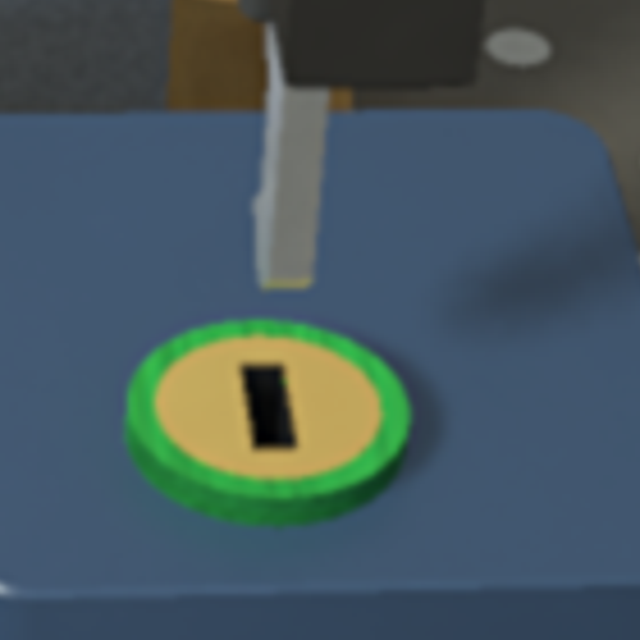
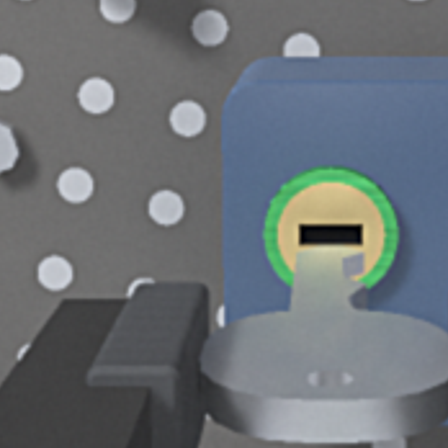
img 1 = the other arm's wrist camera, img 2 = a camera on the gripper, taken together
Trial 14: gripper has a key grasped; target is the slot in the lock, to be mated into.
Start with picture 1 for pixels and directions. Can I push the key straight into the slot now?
Yes. It's lined up and straight, so push it straight in.
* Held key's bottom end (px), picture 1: (279, 276)
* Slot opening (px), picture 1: (268, 406)
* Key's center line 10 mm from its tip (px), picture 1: (290, 147)
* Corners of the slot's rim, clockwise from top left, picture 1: (238, 364), (283, 363), (298, 449), (252, 450)
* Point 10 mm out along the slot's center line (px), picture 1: (278, 283)
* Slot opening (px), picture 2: (330, 234)
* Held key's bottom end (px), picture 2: (331, 256)
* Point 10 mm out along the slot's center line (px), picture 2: (330, 254)
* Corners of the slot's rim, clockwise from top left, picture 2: (298, 224), (363, 224), (363, 245), (298, 245)
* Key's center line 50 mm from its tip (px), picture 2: (328, 412)
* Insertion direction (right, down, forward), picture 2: [0.00, -0.12, 0.99]
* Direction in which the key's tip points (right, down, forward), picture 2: [0.01, -0.12, 0.99]
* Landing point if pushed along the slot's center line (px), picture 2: (331, 235)
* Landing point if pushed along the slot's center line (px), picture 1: (269, 405)
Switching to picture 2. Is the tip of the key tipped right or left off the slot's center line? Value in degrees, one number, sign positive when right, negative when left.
0.3
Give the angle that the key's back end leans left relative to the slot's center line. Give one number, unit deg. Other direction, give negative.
0.3
